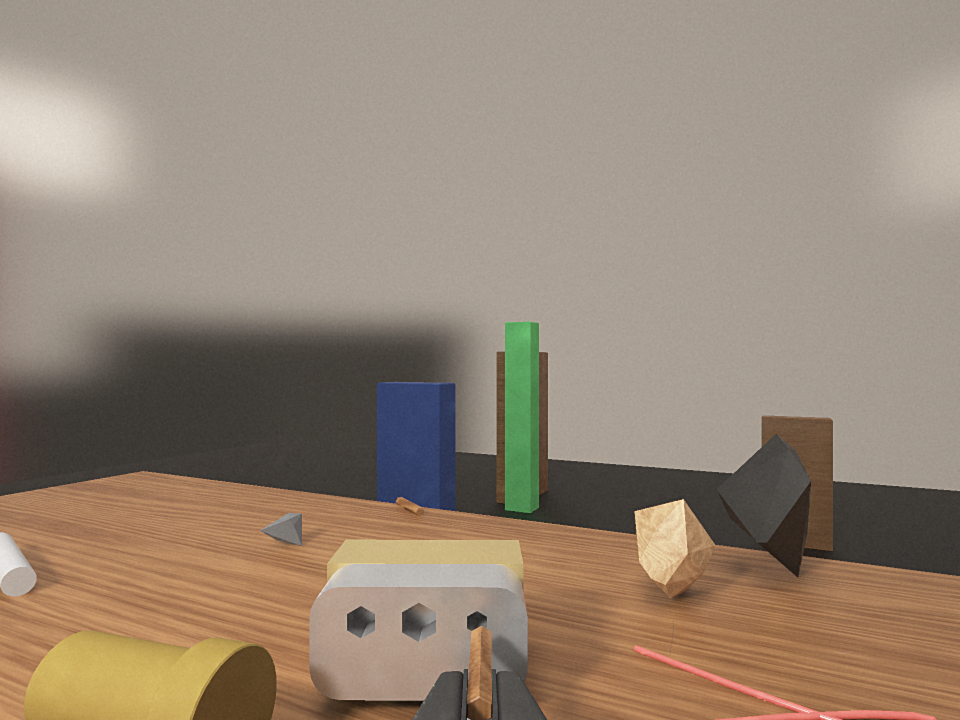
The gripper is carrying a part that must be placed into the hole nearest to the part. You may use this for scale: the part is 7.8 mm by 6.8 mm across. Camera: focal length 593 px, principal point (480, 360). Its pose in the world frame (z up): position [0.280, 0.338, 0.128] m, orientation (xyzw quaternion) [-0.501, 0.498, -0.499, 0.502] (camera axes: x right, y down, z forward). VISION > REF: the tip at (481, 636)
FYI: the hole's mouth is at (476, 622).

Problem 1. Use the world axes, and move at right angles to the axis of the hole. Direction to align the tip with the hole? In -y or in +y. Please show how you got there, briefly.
Move right ≈ -1.7 mm, along [0.00, -1.00, -0.02]
Move away from the camera ≈ -1.4 mm, along [0.00, 0.02, -1.00]
y: -1.7 × -1.0 + -1.4 × 0.02 = 1.7 mm
So: +y
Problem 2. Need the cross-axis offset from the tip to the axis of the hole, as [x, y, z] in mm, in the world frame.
[0.0, 1.6, 1.4]
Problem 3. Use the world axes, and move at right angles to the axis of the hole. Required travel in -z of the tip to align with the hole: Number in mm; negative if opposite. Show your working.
Move right ≈ -1.7 mm, along [0.00, -1.00, -0.02]
Move away from the camera ≈ -1.4 mm, along [0.00, 0.02, -1.00]
z: -1.7 × -0.02 + -1.4 × -1.0 = 1.4 mm
So: -1.4
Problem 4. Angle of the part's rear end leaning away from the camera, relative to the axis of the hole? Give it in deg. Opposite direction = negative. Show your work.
Tip at (481, 636)
30 mm back along its center line: (480, 684)
If it were straight, that would be at (480, 684)
The difference has a component of 0.2 px towards the camera
At about 3.44 px/mm, that's 0.2 / 3.44 = 0.1 mm
Its rear end leans asin(0.1 / 30) = 0° that way
So: 0
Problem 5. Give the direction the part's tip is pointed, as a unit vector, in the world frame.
[1.00, -0.01, 0.00]
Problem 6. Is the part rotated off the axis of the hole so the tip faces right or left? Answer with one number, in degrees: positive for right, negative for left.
1
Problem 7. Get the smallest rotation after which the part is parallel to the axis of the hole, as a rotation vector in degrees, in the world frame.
[0, 0, 1]
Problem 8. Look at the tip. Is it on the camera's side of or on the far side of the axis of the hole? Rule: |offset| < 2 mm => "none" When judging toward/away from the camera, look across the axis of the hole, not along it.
none
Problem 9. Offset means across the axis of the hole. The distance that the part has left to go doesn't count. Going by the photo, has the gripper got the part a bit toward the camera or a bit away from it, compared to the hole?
A bit away from the camera, 1.4 mm.
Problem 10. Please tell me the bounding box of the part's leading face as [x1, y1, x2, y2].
[471, 626, 491, 647]
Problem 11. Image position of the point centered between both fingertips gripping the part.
(479, 682)
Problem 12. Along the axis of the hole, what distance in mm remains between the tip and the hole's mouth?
7.8 mm
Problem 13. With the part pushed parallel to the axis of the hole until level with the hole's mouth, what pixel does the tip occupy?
(481, 626)
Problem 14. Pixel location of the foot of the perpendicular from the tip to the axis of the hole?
(476, 632)
